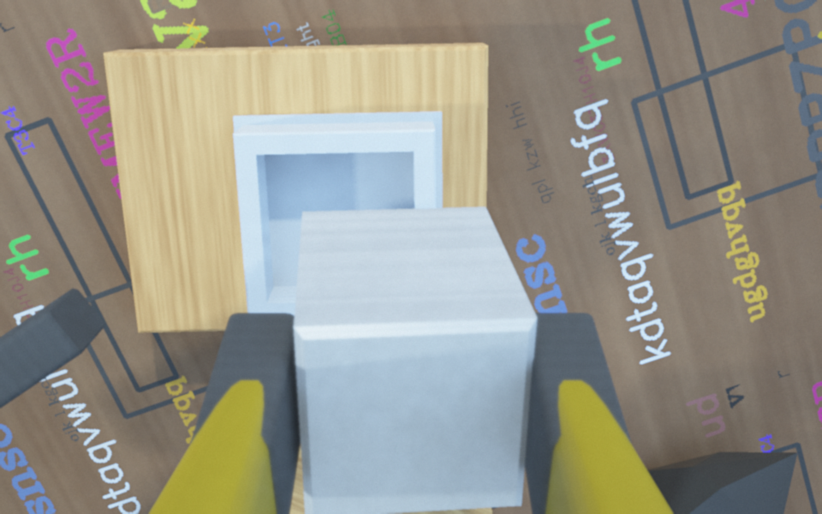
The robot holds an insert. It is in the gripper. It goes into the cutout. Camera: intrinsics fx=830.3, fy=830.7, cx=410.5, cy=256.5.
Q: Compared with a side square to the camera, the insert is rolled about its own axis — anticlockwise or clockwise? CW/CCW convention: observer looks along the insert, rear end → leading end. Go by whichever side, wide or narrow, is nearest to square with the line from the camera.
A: Clockwise
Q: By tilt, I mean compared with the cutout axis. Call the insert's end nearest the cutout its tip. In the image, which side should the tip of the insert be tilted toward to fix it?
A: Right
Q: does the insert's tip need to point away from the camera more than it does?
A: yes
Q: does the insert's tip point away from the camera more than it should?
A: no
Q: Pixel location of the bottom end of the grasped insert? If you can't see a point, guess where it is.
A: (394, 287)
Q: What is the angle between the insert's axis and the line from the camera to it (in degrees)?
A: 27.5°
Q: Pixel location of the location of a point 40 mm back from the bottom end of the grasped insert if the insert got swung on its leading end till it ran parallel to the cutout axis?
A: (394, 390)
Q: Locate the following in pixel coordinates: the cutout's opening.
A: (338, 229)
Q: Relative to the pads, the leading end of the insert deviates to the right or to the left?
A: Left
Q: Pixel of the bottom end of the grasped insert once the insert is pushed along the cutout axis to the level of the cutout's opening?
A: (394, 232)
